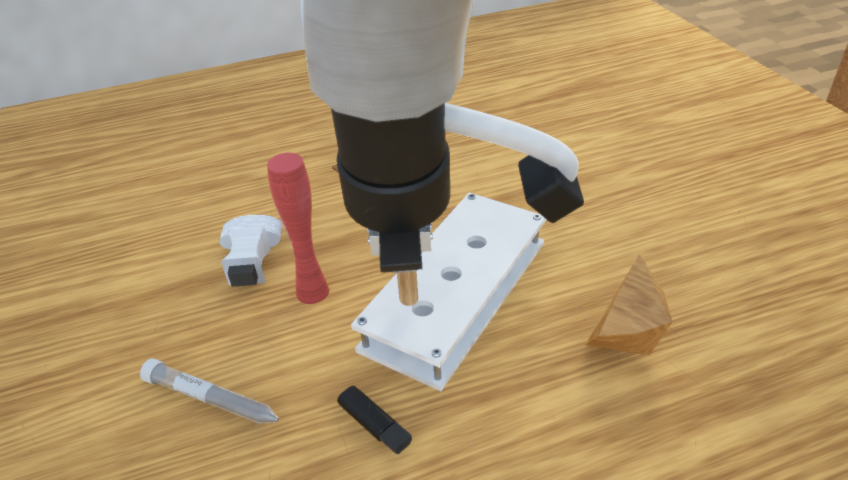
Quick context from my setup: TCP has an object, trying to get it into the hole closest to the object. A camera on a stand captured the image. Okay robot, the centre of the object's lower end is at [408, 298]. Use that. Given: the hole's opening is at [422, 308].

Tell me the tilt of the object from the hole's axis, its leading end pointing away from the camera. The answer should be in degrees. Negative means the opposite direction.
7
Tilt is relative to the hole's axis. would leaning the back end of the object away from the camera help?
yes
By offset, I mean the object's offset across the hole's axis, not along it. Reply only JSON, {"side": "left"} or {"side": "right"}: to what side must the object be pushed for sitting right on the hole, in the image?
{"side": "right"}
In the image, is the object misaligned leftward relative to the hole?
Yes
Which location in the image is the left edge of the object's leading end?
[399, 298]
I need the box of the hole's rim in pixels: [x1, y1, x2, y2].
[411, 300, 434, 316]
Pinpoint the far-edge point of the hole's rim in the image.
[422, 300]
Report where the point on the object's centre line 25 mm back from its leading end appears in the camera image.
[406, 274]
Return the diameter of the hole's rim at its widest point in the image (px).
22 px
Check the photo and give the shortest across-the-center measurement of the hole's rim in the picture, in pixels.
16 px
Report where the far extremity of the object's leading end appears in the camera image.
[408, 290]
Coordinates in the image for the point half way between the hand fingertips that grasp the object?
[403, 256]
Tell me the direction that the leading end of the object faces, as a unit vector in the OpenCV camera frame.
[0.04, 0.67, 0.74]
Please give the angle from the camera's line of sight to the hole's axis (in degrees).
44°
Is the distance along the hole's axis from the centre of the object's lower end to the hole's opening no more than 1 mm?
no
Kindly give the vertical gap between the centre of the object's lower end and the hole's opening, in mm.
11.2 mm
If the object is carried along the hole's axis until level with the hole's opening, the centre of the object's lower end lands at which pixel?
[409, 309]
